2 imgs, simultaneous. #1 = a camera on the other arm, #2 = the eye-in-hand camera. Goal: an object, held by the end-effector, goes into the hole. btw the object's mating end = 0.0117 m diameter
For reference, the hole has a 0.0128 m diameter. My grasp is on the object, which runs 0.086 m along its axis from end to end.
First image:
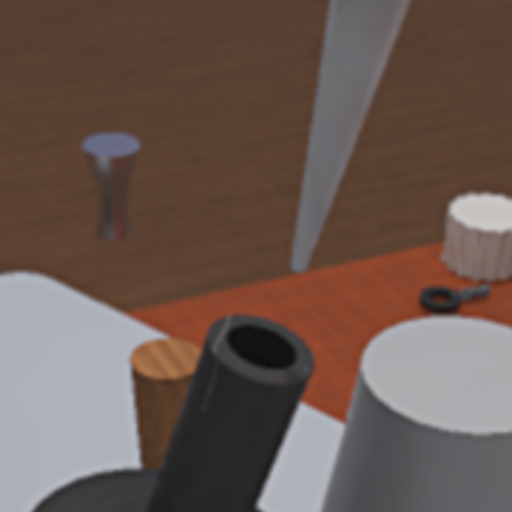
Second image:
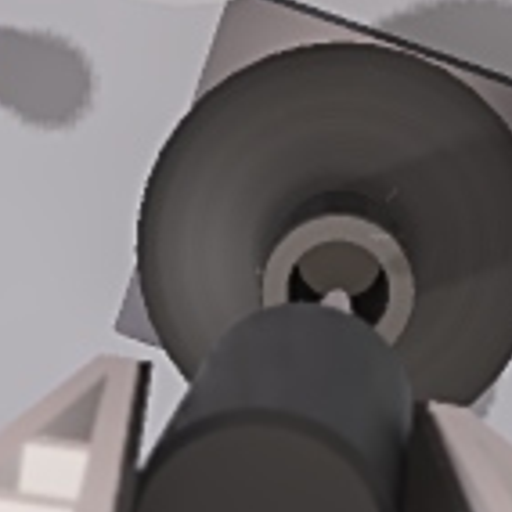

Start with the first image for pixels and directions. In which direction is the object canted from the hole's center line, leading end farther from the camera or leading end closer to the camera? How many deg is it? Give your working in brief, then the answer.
Leading end at [298, 268]
30 mm back along its center line: [344, 95]
If it were straight, that would be at [361, 102]
The difference has a component of 1.1 px farther from the camera
At about 2.48 px/mm, that's 1.1 / 2.48 = 0.4 mm
Its tail end leans asin(0.4 / 30) = 1° that way, so its leading end points closer to the camera
=> 1 degree closer

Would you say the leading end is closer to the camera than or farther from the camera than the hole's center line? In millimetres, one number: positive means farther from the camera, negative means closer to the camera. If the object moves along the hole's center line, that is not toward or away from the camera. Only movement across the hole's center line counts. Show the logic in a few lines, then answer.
Leading end at [298, 268], hole at [262, 347]
Gap along the axis ≈ 16.5 mm
Pushed straight in, it lands at [267, 347]
Its miss has a component of 1.1 px farther from the camera
Scale that way ≈ 3.15 px/mm
Offset = 1.1 / 3.15 = 0.3 mm
=> 0.3

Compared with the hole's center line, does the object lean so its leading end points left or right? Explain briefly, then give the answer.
Leading end at [298, 268]
30 mm back along its center line: [344, 95]
If it were straight, that would be at [361, 102]
The difference has a component of 19.0 px left
At about 6.68 px/mm, that's 19.0 / 6.68 = 2.8 mm
Its tail end leans asin(2.8 / 30) = 5° that way, so its leading end points right
=> right
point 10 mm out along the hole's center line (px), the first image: [280, 299]
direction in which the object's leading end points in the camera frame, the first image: [-0.20, 0.79, 0.58]
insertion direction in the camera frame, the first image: [-0.29, 0.75, 0.59]
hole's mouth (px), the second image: [337, 291]
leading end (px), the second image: [337, 299]
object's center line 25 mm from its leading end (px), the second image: [322, 347]
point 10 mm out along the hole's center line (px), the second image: [337, 301]
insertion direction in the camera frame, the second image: [0.08, -0.16, 0.98]
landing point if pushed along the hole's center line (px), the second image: [338, 284]

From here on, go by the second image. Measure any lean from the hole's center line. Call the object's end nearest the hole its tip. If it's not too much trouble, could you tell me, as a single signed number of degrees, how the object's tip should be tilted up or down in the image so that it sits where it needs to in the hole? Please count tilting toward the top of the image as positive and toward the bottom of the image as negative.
-4°
